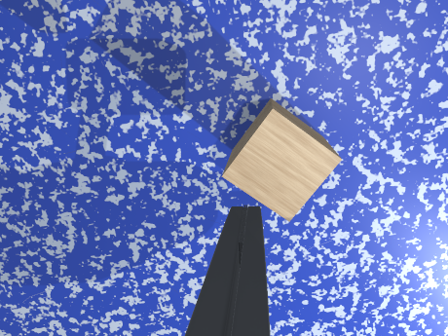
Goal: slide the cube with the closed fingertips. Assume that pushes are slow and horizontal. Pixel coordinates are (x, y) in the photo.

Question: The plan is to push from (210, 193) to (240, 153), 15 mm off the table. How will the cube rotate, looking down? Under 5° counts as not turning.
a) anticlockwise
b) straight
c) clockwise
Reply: c
